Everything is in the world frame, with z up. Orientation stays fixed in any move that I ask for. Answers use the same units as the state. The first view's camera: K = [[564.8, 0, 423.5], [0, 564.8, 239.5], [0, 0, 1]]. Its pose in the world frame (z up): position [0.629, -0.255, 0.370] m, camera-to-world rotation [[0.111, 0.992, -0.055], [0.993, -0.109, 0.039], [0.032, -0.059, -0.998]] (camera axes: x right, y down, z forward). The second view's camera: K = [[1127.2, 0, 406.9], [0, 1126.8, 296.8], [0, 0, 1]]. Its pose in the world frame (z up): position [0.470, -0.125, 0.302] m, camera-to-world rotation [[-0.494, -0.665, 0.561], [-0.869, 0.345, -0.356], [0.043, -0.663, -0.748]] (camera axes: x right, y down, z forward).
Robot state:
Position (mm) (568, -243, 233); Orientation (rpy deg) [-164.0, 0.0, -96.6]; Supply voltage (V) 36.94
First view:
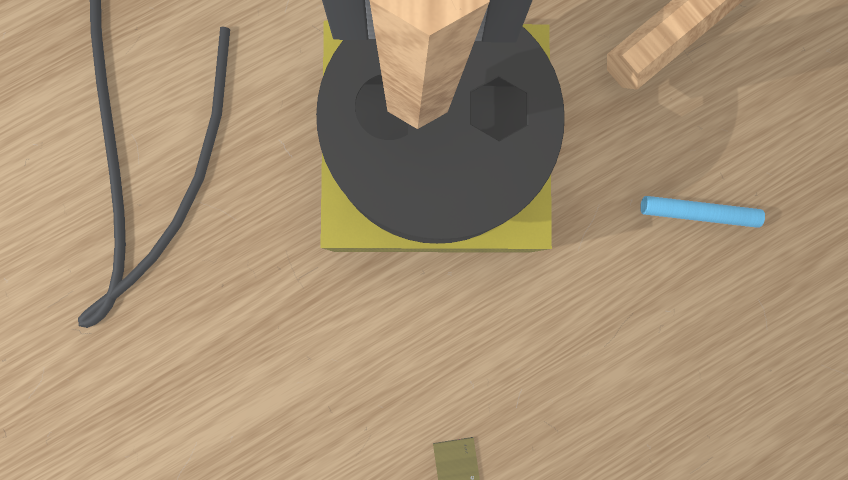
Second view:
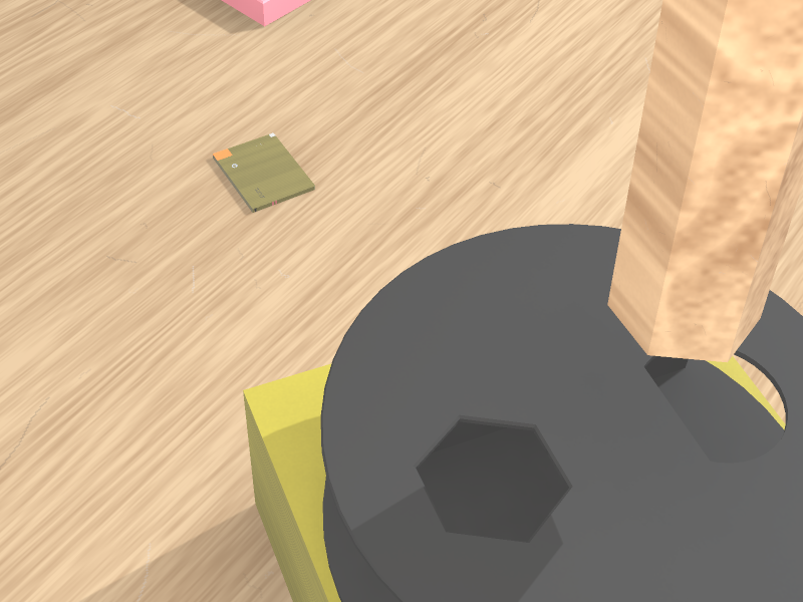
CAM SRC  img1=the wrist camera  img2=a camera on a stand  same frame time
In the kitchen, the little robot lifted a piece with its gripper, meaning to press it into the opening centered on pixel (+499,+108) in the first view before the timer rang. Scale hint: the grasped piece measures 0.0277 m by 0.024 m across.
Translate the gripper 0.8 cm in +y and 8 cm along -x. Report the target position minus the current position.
(-80, 8, 0)

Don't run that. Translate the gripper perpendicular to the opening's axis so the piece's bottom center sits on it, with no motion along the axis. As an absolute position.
(569, -205, 233)
